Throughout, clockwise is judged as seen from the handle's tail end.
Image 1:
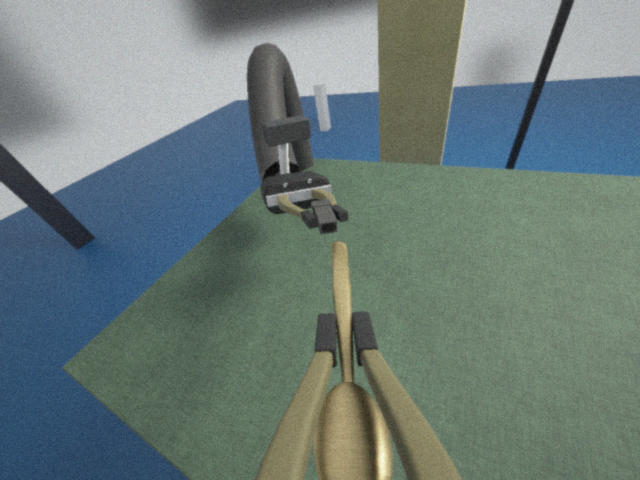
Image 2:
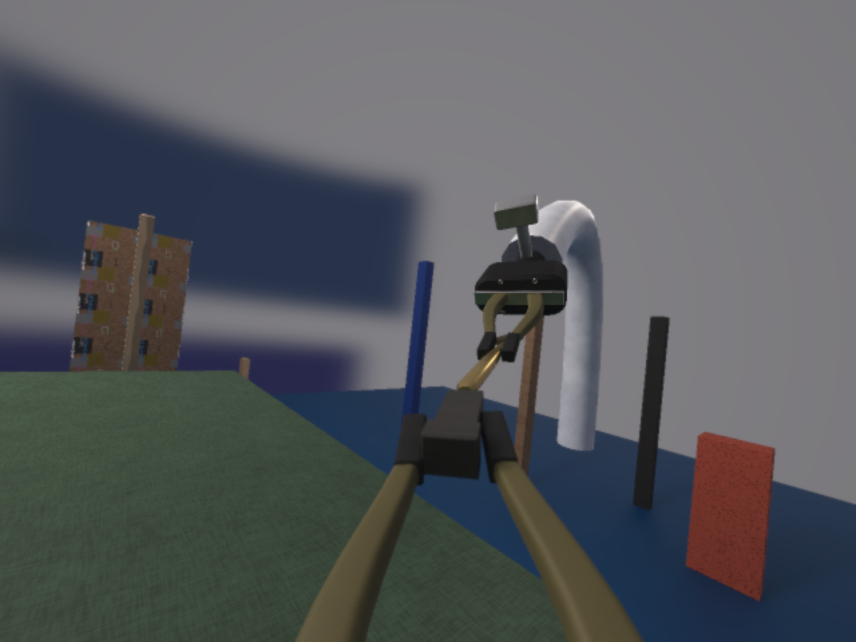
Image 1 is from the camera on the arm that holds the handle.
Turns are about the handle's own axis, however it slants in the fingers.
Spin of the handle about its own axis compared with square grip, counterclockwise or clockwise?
Clockwise
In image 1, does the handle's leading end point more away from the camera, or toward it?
Away
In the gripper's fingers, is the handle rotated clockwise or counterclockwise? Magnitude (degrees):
Clockwise, 9°
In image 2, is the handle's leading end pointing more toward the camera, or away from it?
Toward
